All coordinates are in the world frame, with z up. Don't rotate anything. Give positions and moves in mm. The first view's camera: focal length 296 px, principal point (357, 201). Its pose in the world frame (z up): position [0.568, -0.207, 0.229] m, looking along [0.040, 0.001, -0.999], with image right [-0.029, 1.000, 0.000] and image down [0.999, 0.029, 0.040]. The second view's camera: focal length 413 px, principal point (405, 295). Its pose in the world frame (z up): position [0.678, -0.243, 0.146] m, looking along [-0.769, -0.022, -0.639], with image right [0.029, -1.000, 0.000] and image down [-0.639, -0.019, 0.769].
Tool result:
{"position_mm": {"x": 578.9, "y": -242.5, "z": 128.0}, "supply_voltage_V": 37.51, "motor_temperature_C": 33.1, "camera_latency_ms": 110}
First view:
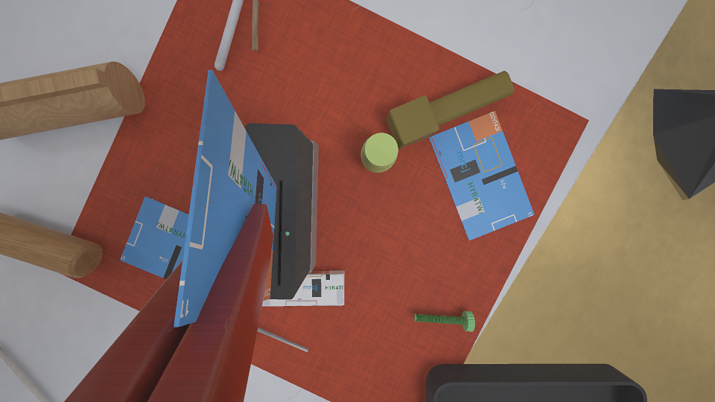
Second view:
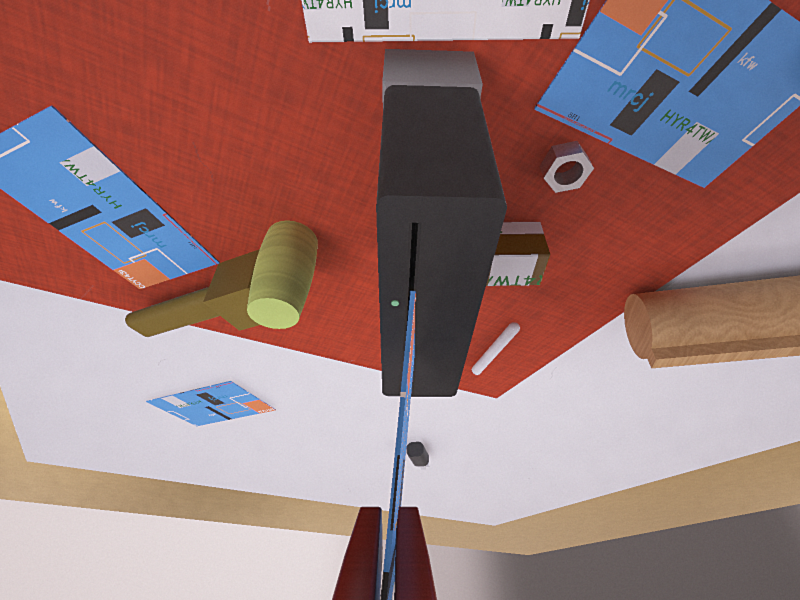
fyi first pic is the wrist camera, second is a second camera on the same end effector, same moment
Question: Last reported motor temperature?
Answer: 33.1 C
